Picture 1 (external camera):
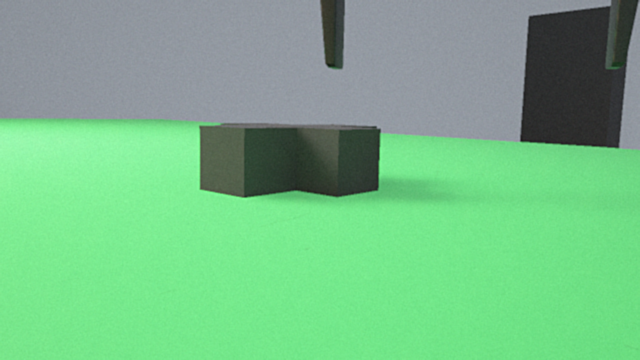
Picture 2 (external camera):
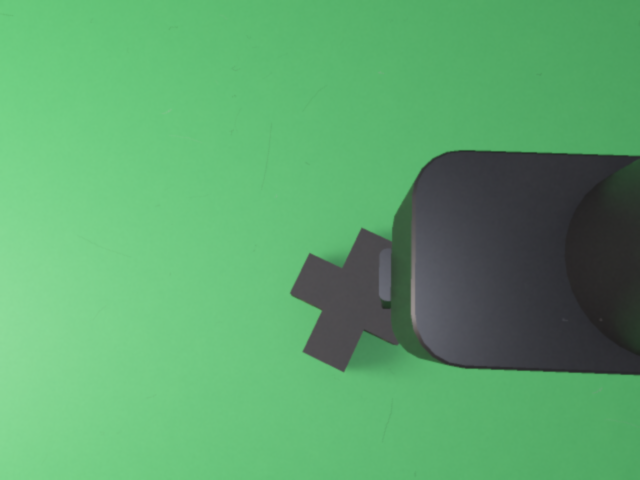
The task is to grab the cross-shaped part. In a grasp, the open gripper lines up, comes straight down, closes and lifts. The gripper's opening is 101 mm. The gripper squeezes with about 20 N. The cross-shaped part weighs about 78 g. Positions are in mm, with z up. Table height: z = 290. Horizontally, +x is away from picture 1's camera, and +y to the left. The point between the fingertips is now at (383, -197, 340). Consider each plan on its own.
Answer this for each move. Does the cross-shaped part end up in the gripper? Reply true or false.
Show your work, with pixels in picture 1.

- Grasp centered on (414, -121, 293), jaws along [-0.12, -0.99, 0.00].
Open fingertips: (167, 171) and (385, 179)
Their height above the table: 3 mm
Way in: clear.
The fingers overlap it by 23 mm from their tips.
Width at the pads: 61 mm
Once gripped, the pads press on it about 15° from head-on.
Weight: about 78 g
Center of mass: (295, 155), 10 mm horizontally from the middle of where it's gripped
The pads can hold that.
Answer: true

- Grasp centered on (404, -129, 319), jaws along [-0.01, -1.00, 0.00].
Open fingertips: (174, 114) and (408, 119)
Their height above the table: 29 mm
Way in: clear.
Between the pads: nothing. They close 4 mm short of it.
Answer: false

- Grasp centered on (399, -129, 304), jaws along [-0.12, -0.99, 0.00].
Open fingertips: (175, 149) and (409, 156)
Their height above the table: 14 mm
Way in: clear.
The fingers overlap it by 11 mm from their tips.
Width at the pads: 63 mm
Once gripped, the pads press on it about 15° from head-on.
Weight: about 78 g
Center of mass: (295, 155), 8 mm horizontally from the middle of where it's gripped
The pads can hold that.
Answer: true

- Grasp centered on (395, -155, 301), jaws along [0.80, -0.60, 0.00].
Open fingertips: (270, 173) and (407, 156)
Their height above the table: 11 mm
Way in: clear.
The fingers overlap it by 15 mm from their tips.
Width at the pads: 27 mm
Once gripped, the pads press on it head-on.
Weight: about 78 g
Center of mass: (295, 155), 25 mm horizontally from the middle of where it's gripped
The pads can hold that.
Answer: true

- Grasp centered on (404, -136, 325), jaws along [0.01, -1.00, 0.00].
Open fingertips: (188, 102) and (423, 107)
Their height above the table: 35 mm
Way in: clear.
Between the pads: nothing. They close 9 mm short of it.
Answer: false

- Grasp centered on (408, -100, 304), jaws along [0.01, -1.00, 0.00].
Open fingertips: (109, 148) and (338, 153)
Their height above the table: 14 mm
Way in: a finger hits the cross-shaped part at (346, 127).
Answer: false

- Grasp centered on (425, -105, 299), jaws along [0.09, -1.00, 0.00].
Open fingertips: (133, 157) and (347, 160)
Their height above the table: 9 mm
Way in: a finger hits the cross-shaped part at (350, 126).
Answer: false
